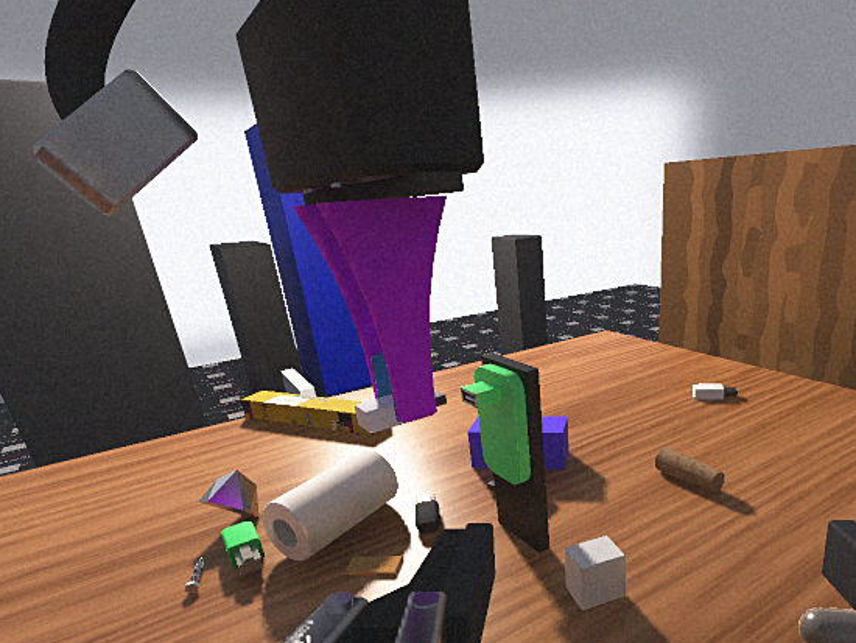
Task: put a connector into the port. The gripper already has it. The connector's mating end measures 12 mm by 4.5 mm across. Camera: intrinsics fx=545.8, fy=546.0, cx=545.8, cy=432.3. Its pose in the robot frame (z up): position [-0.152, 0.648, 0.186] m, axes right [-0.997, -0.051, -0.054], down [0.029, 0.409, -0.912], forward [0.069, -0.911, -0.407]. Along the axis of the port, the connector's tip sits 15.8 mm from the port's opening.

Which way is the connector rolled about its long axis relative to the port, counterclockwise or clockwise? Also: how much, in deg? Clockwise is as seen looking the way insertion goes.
Can't tell exactly from this view: probably between 21° clockwise and 8° counterclockwise. A closer look or another angle would help.
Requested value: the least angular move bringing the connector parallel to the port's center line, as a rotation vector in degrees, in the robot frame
[0, 0, 0]
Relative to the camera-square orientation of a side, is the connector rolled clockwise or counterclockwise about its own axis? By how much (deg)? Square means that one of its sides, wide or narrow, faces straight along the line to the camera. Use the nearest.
Unclear from this view: probably between 39° clockwise and 10° clockwise. A closer look or another angle would help.
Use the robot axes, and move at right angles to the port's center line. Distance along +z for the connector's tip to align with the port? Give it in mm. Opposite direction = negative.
-5.4
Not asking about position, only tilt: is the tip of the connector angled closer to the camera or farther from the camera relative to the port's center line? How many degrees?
0°
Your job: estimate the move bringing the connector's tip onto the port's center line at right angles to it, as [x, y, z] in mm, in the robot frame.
[1.0, -1.1, -5.4]
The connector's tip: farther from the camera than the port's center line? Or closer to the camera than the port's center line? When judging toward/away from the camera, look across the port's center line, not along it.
Closer
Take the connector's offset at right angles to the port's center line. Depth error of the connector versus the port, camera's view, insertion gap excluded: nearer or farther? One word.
nearer
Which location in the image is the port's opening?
(468, 397)
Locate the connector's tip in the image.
(440, 396)
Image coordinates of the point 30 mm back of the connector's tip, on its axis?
(380, 413)
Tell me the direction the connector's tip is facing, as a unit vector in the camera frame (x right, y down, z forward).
[0.79, -0.29, 0.54]
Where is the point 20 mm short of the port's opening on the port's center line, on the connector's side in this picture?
(432, 408)
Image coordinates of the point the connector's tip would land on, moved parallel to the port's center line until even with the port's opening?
(469, 388)
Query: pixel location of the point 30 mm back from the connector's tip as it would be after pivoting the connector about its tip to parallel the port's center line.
(380, 413)
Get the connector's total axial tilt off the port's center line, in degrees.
0°
